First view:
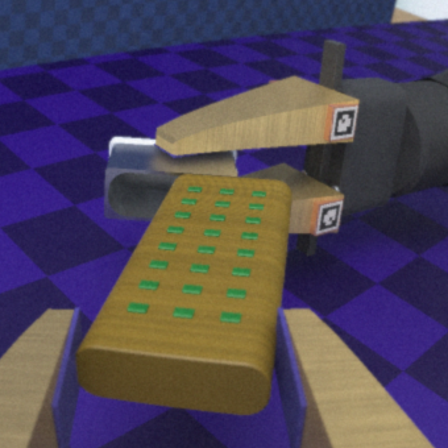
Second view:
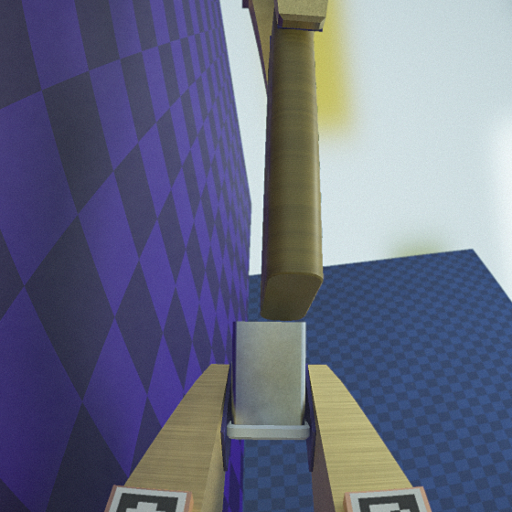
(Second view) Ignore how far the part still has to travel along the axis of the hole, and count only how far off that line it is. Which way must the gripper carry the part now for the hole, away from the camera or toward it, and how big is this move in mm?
Away from the camera, 23.5 mm.
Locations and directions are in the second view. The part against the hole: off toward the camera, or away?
toward the camera
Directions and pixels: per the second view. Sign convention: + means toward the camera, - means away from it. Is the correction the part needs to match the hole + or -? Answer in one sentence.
The correction is -.
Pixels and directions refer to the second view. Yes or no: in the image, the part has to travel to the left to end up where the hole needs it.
Yes
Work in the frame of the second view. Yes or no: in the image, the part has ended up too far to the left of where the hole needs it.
No
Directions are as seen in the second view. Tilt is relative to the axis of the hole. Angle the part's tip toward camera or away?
away
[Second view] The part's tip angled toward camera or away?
toward
